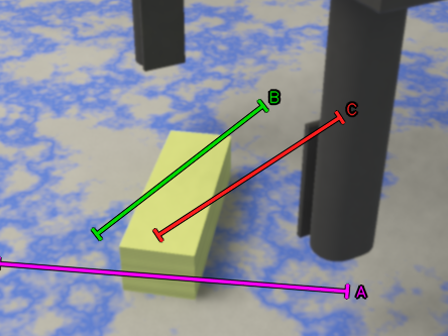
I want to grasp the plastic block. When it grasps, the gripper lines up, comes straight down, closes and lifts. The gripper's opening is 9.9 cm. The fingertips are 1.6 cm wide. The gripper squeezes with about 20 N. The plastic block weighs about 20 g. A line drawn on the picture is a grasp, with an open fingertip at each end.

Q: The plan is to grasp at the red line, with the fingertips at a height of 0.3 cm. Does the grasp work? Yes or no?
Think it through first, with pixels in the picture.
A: Open fingertips: [158, 235] and [339, 117]
Way in: a finger hits the plastic block at [150, 201].
Answer: No
